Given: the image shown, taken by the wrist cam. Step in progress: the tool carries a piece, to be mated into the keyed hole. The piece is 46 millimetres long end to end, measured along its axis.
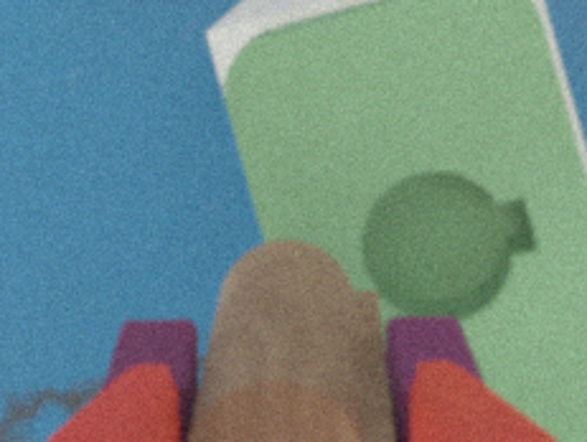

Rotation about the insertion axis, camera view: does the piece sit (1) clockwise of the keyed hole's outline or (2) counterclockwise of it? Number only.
1

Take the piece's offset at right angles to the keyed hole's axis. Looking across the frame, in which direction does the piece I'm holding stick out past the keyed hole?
To the left.

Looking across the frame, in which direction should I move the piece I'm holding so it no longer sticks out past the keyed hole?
To the right.

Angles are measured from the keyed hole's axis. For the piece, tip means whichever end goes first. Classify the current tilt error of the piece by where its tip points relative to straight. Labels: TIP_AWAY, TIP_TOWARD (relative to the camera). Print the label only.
TIP_TOWARD

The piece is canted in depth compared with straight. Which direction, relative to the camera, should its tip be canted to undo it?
Away from the camera

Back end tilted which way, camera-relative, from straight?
Away from the camera.

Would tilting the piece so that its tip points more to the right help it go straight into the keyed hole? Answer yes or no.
yes

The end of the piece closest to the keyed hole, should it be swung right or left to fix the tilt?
It should be swung right.

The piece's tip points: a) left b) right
a

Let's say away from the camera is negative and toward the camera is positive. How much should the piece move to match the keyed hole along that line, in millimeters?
+6.5 mm
